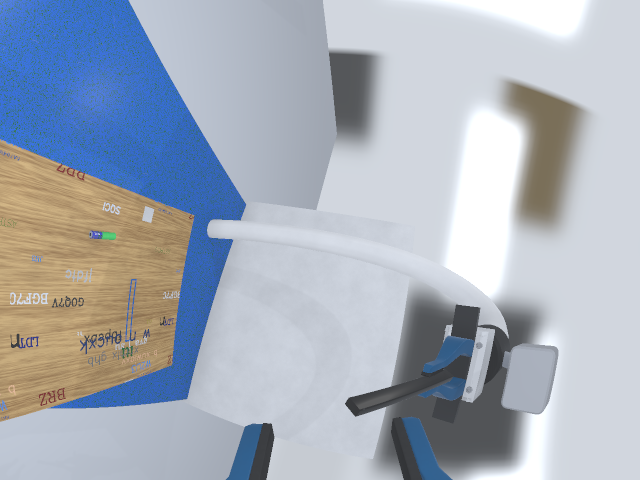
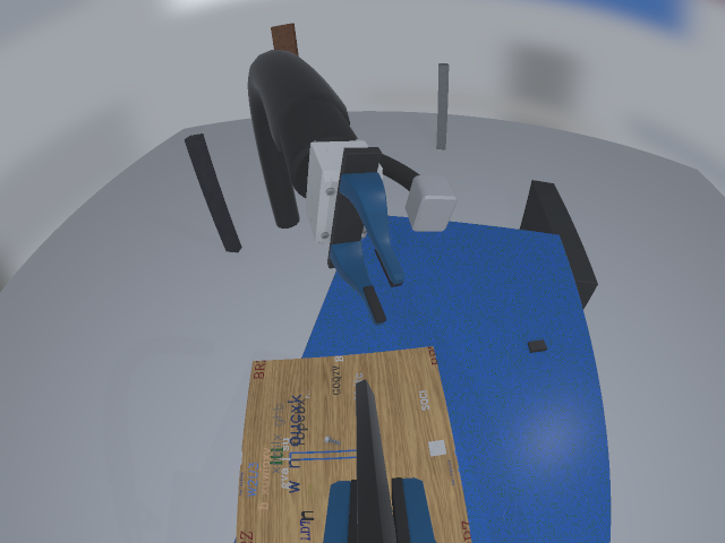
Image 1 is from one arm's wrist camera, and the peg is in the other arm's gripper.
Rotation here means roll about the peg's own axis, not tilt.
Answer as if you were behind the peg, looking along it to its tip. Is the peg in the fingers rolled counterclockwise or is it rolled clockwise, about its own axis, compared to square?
counterclockwise

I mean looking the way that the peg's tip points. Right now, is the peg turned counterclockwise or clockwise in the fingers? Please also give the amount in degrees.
counterclockwise, 23°
